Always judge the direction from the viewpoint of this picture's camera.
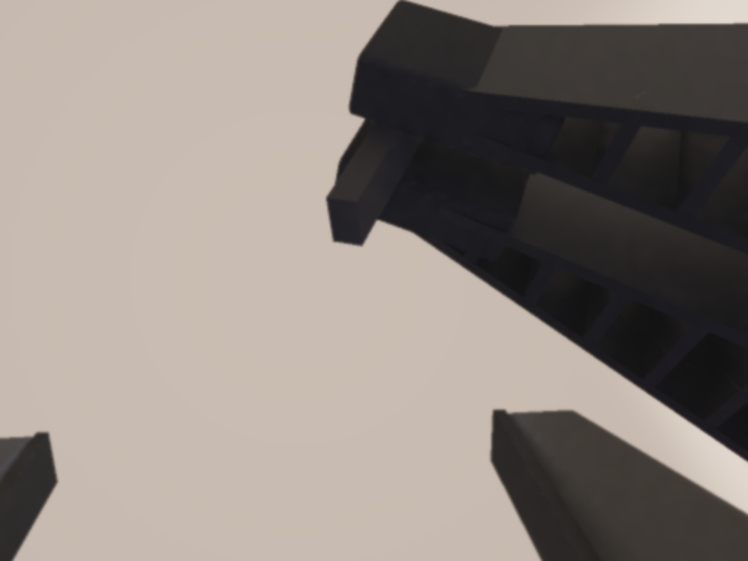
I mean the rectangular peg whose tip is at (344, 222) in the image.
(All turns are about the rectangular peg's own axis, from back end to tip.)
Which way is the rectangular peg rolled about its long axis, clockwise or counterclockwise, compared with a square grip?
counterclockwise
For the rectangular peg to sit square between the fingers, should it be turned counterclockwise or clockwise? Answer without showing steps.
clockwise
